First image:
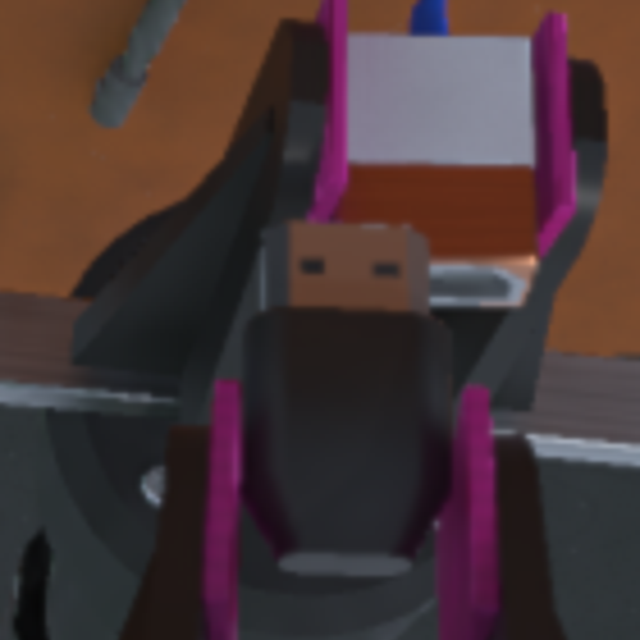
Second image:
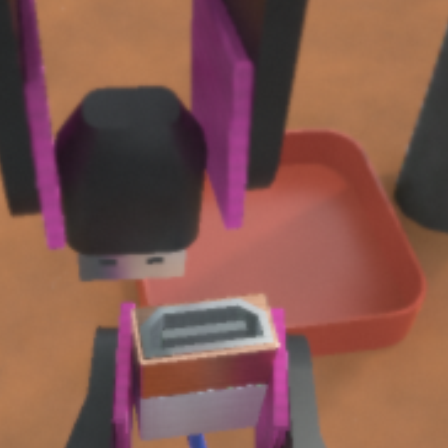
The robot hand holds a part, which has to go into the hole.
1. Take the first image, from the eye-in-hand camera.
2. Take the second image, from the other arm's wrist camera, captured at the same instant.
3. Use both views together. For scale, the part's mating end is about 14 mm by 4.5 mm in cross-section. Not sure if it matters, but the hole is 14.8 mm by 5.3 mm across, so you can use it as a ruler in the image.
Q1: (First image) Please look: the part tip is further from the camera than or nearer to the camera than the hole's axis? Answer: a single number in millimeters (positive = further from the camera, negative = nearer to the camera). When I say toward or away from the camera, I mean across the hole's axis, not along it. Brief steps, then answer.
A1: The first image: tip at (345, 234), hole at (431, 284)
The second image: tip at (130, 266), hole at (204, 326)
Let g be the gap along the axis, d the offset away from the first image's camera, and s the offset to the right in the first image
s ≈ -7.5 mm
In the first image it looks -4.4 mm out along the axis: 0.89 g + 0.46 d + 0.01 s = -4.4
In the second image it looks 6.9 mm out along the axis: 0.55 g - 0.79 d + 0.29 s = 6.9
Solving: g = 0.8 mm, d = -10.9 mm
So: -10.9

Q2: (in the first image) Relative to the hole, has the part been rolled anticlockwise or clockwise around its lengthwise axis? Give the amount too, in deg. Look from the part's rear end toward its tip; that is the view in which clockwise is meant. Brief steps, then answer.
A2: Across its tip, its midline runs from (263, 229) to (427, 238)
Matched to the hole, that would run from (263, 232) to (428, 235)
So it's rolled about 4° clockwise
So: 4° clockwise

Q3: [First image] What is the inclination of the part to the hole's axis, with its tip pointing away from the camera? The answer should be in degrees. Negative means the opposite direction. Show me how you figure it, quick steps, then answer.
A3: If it were straight, the part would be seen about 61° from end-on
It's seen about 63° from end-on
Its rear end leans 63 - 61 = 2° further from the camera, so its tip points nearer to the camera
So: -2
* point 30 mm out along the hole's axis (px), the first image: (435, 601)
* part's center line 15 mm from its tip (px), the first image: (345, 398)
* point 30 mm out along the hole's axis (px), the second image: (224, 165)
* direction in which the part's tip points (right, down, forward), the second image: [-0.01, 0.48, 0.88]
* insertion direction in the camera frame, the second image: [0.00, 0.50, 0.86]
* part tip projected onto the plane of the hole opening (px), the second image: (130, 270)
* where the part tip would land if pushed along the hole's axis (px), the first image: (345, 225)

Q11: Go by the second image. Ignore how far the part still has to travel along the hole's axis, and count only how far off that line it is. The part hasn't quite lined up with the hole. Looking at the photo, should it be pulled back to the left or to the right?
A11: It should be pulled back to the right.

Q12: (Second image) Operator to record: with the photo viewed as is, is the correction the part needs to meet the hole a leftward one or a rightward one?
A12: Rightward

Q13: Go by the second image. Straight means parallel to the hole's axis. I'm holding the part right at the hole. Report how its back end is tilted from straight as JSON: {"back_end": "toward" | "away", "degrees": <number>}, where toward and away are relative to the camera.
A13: {"back_end": "toward", "degrees": 2}
